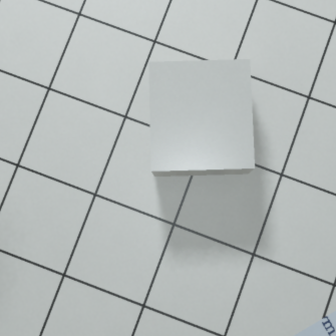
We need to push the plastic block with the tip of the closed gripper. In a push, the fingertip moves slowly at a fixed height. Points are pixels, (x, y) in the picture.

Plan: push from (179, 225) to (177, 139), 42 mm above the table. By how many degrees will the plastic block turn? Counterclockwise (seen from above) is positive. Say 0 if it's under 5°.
-24

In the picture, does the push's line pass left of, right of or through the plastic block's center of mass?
Left of it

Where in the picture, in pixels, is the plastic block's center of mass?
(200, 120)
